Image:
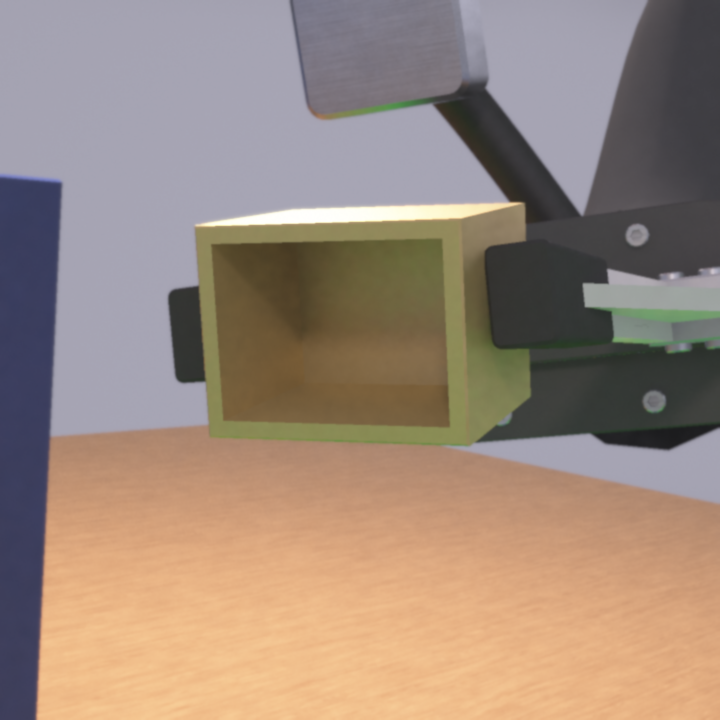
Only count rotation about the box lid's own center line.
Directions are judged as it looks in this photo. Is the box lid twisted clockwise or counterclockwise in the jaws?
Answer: Clockwise

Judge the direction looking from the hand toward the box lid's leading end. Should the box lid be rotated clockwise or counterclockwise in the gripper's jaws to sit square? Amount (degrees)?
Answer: Clockwise, 6°

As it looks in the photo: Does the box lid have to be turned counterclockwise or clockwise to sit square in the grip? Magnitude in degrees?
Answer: Counterclockwise, 6°
